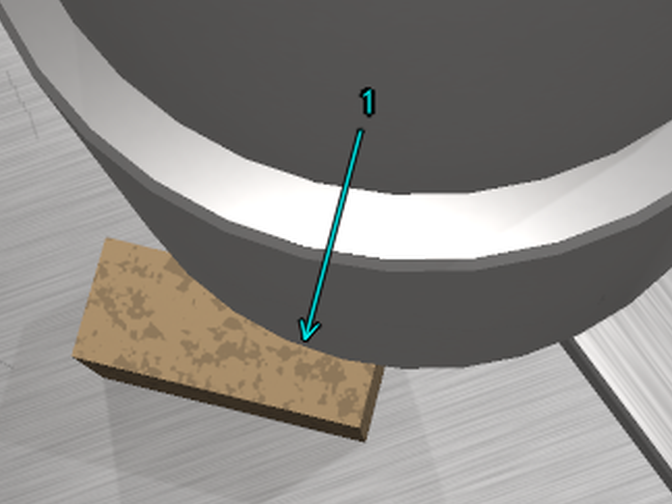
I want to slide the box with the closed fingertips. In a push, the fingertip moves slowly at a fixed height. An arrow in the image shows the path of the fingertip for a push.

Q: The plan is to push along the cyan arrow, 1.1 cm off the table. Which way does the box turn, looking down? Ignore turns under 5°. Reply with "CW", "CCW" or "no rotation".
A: CW
